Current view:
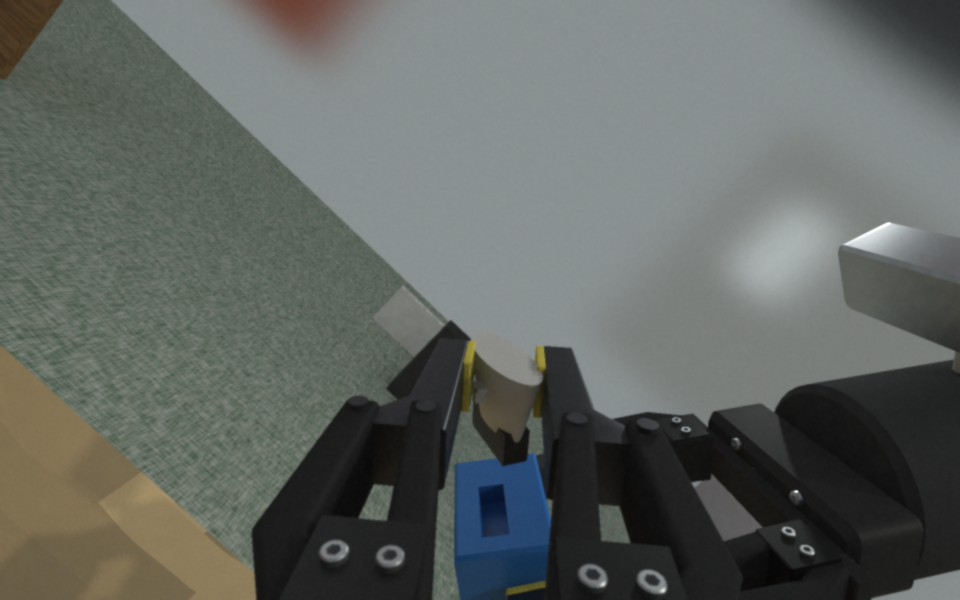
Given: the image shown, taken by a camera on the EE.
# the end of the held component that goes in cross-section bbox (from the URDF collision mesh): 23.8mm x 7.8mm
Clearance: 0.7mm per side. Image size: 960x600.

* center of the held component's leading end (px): [498, 442]
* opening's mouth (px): [492, 509]
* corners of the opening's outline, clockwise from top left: [478, 487], [503, 483], [509, 534], [480, 537]
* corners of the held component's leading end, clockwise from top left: [473, 426], [494, 422], [525, 461], [502, 466]
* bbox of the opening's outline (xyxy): [478, 483, 509, 537]
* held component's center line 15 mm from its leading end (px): [501, 399]
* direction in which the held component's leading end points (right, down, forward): [-0.05, 0.95, 0.31]
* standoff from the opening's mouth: 31 mm
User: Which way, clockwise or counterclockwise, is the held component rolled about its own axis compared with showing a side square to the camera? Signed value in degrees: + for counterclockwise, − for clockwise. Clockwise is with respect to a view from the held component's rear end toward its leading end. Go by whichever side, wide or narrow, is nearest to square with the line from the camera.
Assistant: +26
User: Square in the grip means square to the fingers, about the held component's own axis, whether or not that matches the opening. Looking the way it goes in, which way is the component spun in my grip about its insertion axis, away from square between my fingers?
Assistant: Counterclockwise
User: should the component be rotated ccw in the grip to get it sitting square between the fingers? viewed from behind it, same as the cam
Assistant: no
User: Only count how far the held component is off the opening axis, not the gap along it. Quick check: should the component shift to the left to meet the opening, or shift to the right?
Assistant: It should shift to the left.
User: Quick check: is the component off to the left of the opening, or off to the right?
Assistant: It's off to the right.
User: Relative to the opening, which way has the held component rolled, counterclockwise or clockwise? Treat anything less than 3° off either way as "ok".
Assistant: counterclockwise
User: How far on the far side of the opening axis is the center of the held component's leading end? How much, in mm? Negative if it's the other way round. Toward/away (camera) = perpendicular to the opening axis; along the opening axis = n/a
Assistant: -8
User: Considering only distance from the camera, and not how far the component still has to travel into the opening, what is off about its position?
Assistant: It is too close to the camera
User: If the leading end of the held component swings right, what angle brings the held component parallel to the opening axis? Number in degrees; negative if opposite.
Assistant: +10
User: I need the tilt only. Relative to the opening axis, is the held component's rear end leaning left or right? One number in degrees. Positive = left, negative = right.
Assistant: -10
